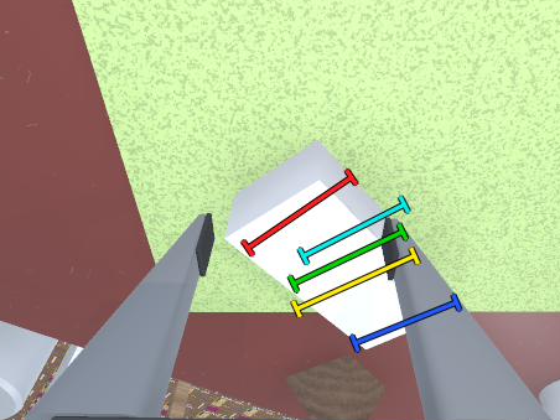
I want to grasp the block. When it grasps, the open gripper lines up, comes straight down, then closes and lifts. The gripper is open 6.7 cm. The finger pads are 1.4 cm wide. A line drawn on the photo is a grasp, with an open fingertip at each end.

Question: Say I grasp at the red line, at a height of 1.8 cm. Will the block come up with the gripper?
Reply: Yes.
